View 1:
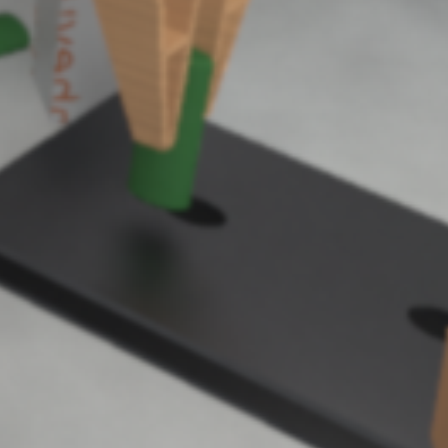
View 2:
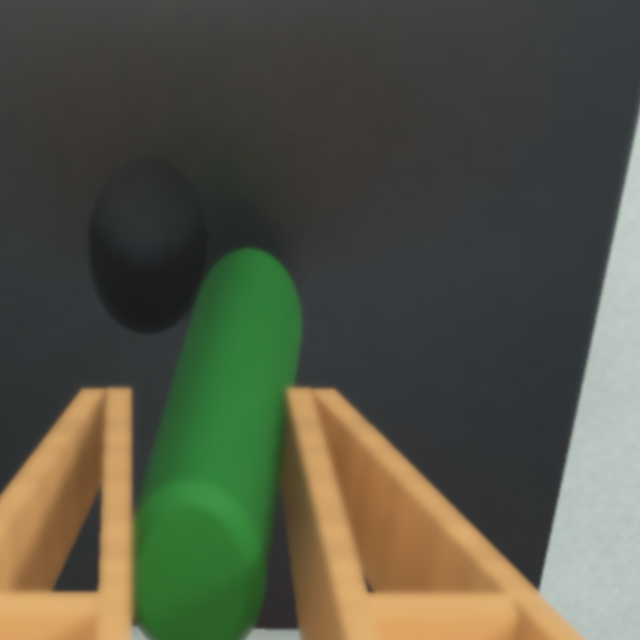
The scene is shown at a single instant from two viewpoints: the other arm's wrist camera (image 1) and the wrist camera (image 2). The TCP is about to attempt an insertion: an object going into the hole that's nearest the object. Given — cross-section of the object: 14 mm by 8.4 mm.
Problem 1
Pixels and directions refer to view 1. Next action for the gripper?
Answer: Swing the object's rear end 9 degrees towards the camera, pivoting on its tip. Move the object 0.0075 m right and 0.0050 m away from the camera. Then push it straight in.
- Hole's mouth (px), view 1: (193, 210)
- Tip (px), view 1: (157, 199)
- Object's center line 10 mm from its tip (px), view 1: (165, 153)
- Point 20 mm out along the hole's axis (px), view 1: (206, 125)
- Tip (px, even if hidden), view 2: (248, 324)
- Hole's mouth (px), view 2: (147, 248)
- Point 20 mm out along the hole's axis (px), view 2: (141, 370)
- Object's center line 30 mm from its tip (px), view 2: (194, 572)
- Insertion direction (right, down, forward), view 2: [0.05, -0.52, 0.86]
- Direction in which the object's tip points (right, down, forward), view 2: [0.19, -0.54, 0.82]
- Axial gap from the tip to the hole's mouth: 0.0046 m
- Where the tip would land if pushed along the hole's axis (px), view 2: (245, 298)
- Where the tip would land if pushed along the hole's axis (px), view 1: (154, 218)
